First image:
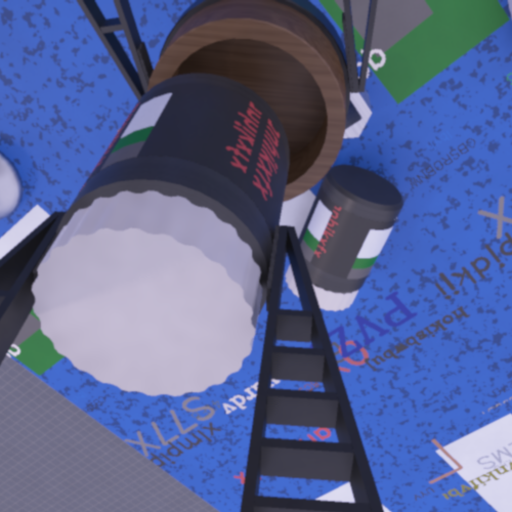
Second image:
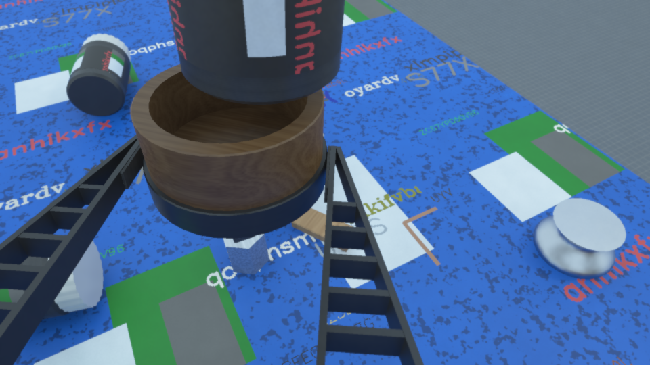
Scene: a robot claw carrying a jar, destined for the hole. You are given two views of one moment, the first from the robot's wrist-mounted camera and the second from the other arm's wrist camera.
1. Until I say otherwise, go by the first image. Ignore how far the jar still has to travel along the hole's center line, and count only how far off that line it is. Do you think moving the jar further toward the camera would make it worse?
No
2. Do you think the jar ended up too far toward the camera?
No
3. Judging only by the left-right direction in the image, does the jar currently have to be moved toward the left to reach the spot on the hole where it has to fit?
No
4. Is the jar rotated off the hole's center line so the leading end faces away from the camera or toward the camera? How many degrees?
1 deg toward
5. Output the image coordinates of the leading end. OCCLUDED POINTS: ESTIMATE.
(209, 149)
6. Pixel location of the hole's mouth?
(245, 121)
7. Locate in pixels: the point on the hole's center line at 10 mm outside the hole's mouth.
(240, 138)
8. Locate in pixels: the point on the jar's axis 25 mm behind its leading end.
(190, 198)
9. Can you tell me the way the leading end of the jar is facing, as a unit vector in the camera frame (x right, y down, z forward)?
[0.07, -0.61, 0.79]
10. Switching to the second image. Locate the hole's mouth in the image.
(230, 96)
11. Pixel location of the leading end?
(262, 66)
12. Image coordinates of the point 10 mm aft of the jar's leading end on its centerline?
(260, 32)
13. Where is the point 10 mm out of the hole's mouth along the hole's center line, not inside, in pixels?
(225, 64)
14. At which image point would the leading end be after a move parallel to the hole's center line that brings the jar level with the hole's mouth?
(264, 92)
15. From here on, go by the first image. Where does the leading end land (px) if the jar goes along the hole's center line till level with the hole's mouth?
(214, 136)
